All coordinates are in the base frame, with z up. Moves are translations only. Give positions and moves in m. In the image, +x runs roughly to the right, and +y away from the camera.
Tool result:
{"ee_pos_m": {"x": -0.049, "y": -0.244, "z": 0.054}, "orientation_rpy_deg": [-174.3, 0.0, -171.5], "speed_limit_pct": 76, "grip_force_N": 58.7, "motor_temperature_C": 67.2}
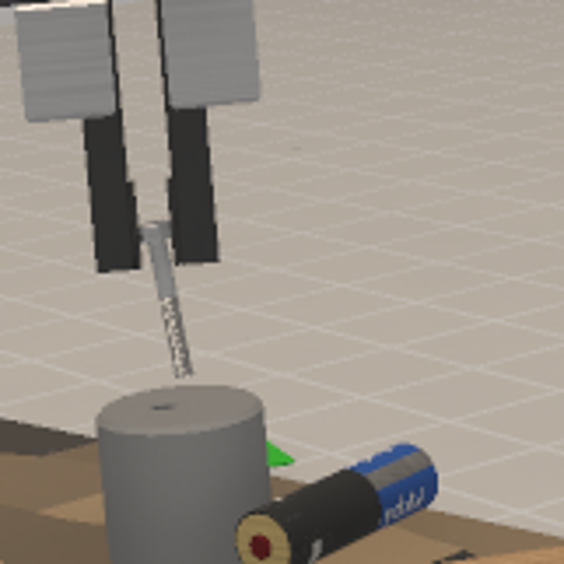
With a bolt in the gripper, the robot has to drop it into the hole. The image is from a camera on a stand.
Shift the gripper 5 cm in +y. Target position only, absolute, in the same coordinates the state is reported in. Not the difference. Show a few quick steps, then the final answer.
Now at {"x": -0.049, "y": -0.244, "z": 0.054}
Move by {"x": 0.000, "y": 0.050, "z": 0.000}
x: -0.049 + 0.000 = -0.049
y: -0.244 + 0.050 = -0.194
z: 0.054 + 0.000 = 0.054
So: {"x": -0.049, "y": -0.194, "z": 0.054}
